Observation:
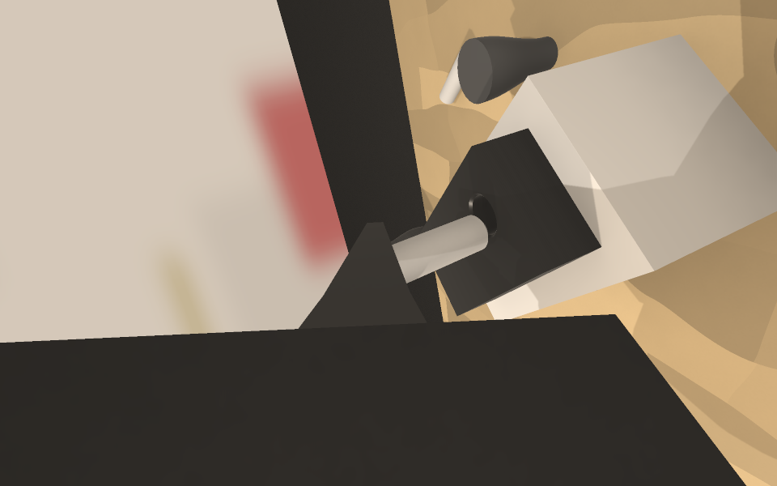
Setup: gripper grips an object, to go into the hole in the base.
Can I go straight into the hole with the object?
Not yet. Tilt the object's tail end 10.8° to the far side, pivoting on its tip. Move the object 4.0 mm toward the top of the picture and 1.8 mm to the far side. Then push it straight in.
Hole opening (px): [482, 216]
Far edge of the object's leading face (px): [470, 234]
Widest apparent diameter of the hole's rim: 42 px
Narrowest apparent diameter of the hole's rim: 21 px
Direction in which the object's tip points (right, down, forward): [0.84, -0.32, 0.43]
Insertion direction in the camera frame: [0.91, -0.34, 0.25]
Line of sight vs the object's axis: 51.2°
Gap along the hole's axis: 4.1 mm
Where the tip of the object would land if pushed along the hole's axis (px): [489, 226]
